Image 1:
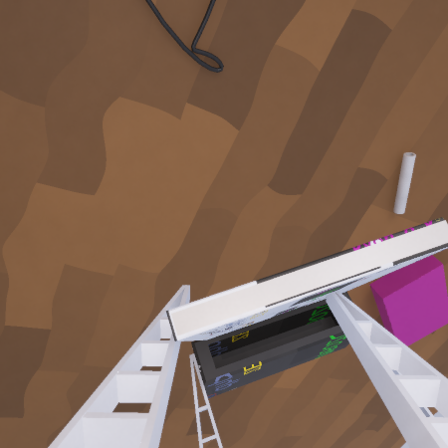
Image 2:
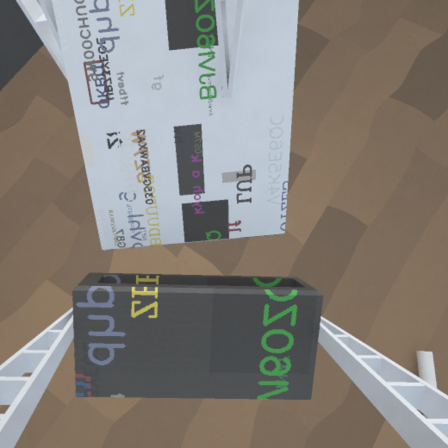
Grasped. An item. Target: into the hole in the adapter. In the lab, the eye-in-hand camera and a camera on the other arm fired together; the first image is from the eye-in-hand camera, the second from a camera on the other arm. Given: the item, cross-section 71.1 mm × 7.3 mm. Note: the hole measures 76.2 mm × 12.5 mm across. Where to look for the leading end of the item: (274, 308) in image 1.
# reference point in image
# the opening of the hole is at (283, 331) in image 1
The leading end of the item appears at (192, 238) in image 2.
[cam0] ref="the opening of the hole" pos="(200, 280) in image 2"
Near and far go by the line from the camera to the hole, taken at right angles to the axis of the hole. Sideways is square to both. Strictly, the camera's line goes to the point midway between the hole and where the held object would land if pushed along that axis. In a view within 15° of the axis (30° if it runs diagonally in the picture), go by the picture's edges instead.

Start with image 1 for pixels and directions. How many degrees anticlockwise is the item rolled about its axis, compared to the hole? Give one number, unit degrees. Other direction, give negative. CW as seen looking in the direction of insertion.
-1
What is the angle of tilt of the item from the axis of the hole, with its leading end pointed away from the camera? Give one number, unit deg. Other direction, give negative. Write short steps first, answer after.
Leading end at (274, 308)
50 mm back along its center line: (287, 298)
If it were straight, that would be at (289, 261)
The difference has a component of 32.9 px nearer to the camera
At about 2.44 px/mm, that's 32.9 / 2.44 = 13.5 mm
Its back end leans asin(13.5 / 50) = 16° that way, so its leading end points further from the camera
Answer: 16
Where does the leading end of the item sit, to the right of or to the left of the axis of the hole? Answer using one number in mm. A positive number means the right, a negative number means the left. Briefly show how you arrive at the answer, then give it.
Leading end at (274, 308), hole at (283, 331)
Gap along the axis ≈ 14.9 mm
Pushed straight in, it lands at (270, 318)
Its miss has a component of 16.0 px to the left
Scale that way ≈ 1.98 px/mm
Offset = 16.0 / 1.98 = 8.1 mm
Answer: -8.1
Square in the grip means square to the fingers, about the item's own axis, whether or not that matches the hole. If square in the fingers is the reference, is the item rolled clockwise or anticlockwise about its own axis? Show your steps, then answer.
Across its leading end, its midline runs from (271, 301) to (276, 315)
Square in the fingers, that would run from (273, 300) to (274, 316)
So it's rolled about 20° anticlockwise
Answer: Anticlockwise
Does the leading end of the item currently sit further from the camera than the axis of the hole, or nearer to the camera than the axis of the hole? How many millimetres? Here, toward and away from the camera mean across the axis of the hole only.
Further, 4.0 mm
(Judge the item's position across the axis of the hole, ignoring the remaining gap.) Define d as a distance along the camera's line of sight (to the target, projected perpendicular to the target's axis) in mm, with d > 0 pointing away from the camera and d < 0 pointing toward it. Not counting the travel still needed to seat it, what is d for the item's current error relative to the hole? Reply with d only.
4.0
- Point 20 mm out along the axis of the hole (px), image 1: (288, 318)
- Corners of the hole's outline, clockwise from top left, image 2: (103, 274), (293, 278), (306, 287), (97, 283)
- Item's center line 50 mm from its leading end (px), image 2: (182, 100)
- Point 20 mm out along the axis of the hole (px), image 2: (203, 228)
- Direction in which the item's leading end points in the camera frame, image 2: [0.09, 0.90, 0.44]
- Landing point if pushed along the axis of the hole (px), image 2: (190, 275)
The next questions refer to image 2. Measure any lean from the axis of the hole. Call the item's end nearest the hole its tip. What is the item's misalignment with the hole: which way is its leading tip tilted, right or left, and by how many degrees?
Right, 6 degrees
